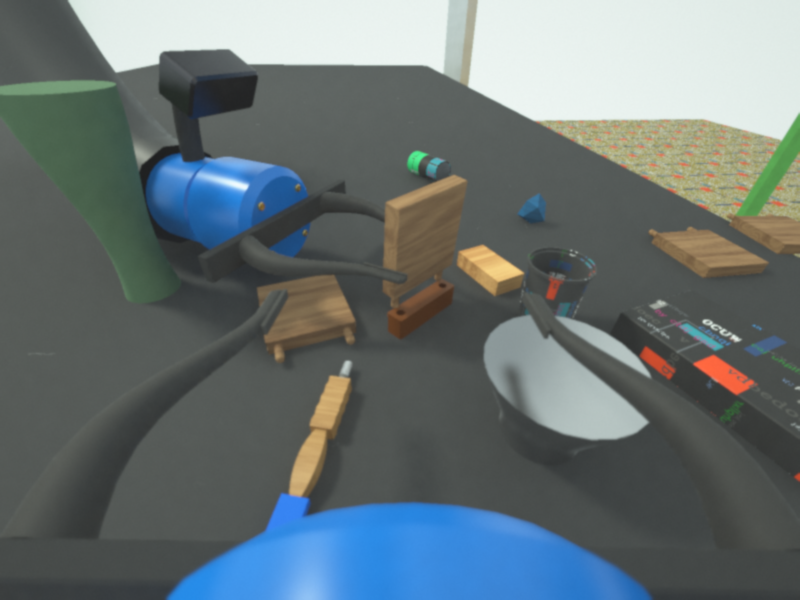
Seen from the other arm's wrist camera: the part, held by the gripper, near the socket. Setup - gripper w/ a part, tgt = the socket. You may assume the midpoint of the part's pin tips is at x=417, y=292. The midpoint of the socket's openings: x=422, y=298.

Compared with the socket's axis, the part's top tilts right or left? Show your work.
Leading end at x=417, y=292
50 mm back along its center line: x=425, y=220
If it were straight, that would be at x=421, y=217
The difference has a component of 4.5 px right
At about 1.87 px/mm, that's 4.5 / 1.87 = 2.4 mm
Its top leans asin(2.4 / 50) = 3° that way, so its leading end points left
Final answer: right
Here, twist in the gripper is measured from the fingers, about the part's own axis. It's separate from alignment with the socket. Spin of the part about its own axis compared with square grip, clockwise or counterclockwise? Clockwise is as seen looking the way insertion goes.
clockwise
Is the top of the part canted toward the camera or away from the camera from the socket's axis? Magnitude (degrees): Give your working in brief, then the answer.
If it were straight, the part would be seen about 54° from end-on
It's seen about 49° from end-on
Its top leans 54 - 49 = 5° toward the camera, so its leading end points away from the camera
Final answer: toward, 5°
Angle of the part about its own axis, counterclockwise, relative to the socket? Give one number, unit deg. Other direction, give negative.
-1
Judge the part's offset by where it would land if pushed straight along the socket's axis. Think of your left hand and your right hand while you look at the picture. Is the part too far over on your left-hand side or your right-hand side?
It's too far over on the left-hand side.
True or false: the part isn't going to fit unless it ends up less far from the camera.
True
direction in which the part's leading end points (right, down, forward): [-0.06, 0.74, 0.67]
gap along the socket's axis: 0.9 mm
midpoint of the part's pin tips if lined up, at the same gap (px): x=422, y=297
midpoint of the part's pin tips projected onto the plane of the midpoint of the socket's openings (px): x=417, y=293
